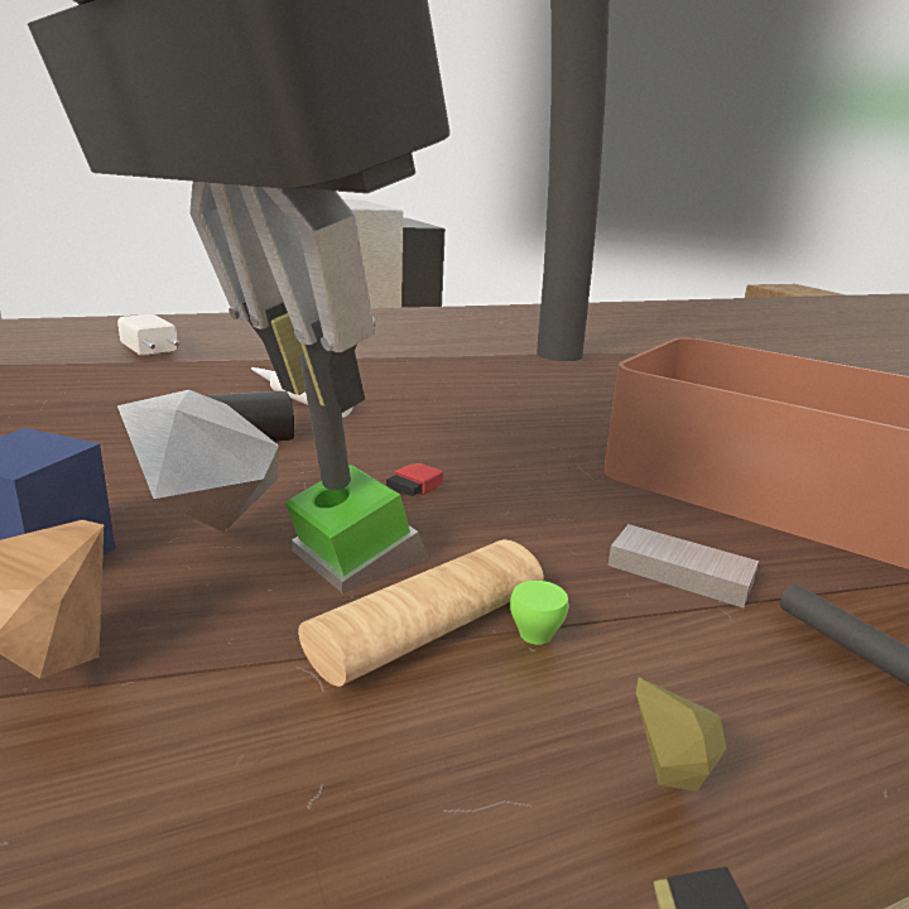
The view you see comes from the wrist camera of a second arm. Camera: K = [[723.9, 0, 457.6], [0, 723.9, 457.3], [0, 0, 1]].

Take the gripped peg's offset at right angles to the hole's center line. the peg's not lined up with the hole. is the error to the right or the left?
to the right

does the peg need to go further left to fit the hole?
yes

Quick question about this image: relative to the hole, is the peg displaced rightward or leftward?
It's displaced rightward.

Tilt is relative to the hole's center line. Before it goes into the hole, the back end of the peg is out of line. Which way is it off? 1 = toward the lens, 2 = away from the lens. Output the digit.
1

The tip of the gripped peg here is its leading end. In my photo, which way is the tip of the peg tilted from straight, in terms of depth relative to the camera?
Away from the camera

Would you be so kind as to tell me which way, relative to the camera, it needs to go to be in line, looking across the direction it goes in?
Toward the camera

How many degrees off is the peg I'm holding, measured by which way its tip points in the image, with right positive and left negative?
-6°
